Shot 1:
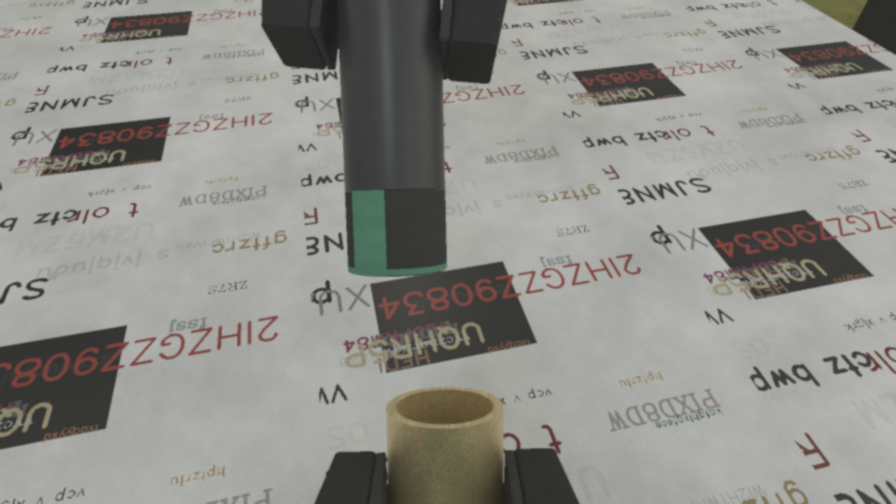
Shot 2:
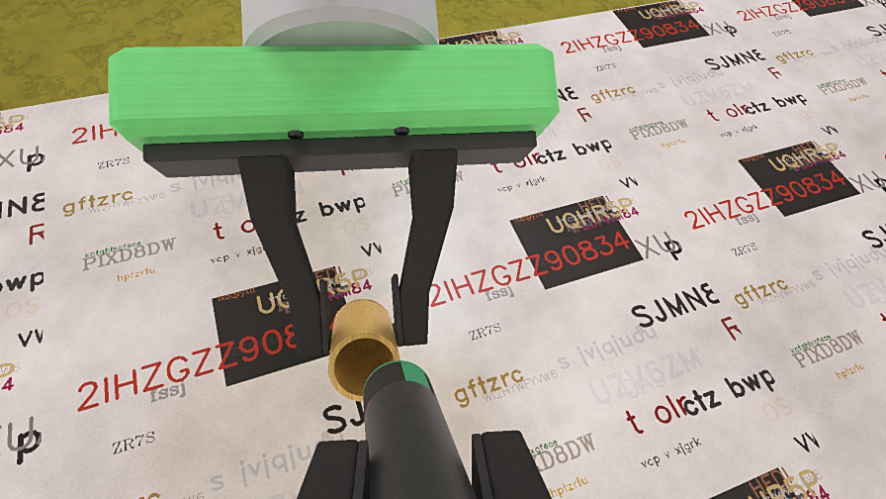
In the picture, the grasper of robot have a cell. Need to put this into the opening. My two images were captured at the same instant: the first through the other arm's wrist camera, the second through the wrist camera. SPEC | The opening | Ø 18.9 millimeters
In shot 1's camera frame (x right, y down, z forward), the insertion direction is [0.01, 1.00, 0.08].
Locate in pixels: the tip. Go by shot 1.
(398, 270)
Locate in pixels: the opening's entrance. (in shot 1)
(444, 405)
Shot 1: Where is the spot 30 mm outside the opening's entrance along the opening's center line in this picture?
(442, 250)
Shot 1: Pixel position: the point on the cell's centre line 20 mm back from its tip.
(394, 161)
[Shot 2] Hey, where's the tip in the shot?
(397, 393)
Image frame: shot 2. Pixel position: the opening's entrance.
(364, 367)
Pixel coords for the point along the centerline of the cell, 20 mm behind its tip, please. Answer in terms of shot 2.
(405, 427)
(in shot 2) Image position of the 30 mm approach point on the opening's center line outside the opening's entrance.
(366, 409)
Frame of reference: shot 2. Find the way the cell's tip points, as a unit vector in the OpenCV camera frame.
[-0.17, -0.13, 0.98]
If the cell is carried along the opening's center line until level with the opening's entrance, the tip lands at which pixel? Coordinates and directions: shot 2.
(391, 358)
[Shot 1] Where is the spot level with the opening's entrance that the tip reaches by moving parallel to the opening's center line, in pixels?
(400, 409)
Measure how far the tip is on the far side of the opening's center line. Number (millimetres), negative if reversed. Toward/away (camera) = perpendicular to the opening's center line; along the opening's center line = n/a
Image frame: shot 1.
-1.6
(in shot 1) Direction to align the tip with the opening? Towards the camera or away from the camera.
away
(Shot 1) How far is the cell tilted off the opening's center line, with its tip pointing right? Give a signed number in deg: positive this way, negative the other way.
0.6
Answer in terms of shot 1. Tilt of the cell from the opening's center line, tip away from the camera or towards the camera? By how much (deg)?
1.2° away
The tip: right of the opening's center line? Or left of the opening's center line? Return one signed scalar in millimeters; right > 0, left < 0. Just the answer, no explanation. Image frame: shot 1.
-8.4
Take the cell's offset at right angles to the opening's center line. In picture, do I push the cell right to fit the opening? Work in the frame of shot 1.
Yes
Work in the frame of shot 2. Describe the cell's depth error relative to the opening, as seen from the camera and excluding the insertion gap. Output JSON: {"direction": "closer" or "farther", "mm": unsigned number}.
{"direction": "closer", "mm": 1.5}
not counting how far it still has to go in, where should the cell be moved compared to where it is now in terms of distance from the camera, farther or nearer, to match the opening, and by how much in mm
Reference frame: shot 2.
farther, 1.5 mm
